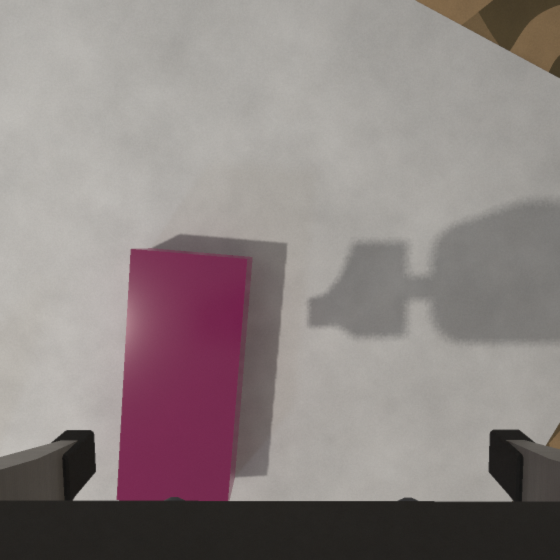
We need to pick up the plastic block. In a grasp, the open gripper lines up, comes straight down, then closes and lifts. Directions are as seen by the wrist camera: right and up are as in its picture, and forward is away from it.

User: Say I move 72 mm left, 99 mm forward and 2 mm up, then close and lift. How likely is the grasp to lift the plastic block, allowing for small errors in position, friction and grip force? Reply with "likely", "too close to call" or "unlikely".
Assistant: likely

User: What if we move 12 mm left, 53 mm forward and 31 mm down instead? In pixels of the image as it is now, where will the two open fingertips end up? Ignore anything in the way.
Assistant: (124, 476) and (393, 477)
